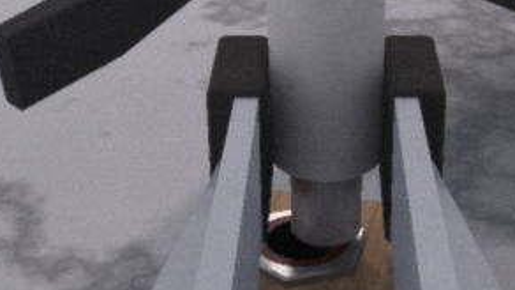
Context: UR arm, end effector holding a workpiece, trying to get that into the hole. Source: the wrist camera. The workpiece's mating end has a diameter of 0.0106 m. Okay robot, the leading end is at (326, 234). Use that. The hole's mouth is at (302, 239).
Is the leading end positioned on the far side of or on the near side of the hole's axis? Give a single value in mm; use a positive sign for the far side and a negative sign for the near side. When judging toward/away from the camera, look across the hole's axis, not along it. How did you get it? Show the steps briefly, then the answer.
Leading end at (326, 234), hole at (302, 239)
Gap along the axis ≈ 0.2 mm
Pushed straight in, it lands at (326, 235)
Its miss has a component of 3.6 px to the far side
Scale that way ≈ 3.69 px/mm
Offset = 3.6 / 3.69 = 1.0 mm
=> 1.0

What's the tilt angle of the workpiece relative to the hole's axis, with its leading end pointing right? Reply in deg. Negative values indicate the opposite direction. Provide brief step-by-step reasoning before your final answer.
Leading end at (326, 234)
30 mm back along its center line: (326, 52)
If it were straight, that would be at (326, 52)
The difference has a component of 0.0 px right
At about 7.16 px/mm, that's 0.0 / 7.16 = 0.0 mm
Its rear end leans asin(0.0 / 30) = 0° that way
=> 0

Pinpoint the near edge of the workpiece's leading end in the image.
(326, 248)

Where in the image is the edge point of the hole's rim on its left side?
(265, 239)

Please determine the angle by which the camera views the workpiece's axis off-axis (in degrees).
57 degrees

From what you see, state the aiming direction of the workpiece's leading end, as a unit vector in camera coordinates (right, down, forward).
[0.00, 0.91, 0.42]

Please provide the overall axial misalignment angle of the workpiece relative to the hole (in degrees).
0 degrees
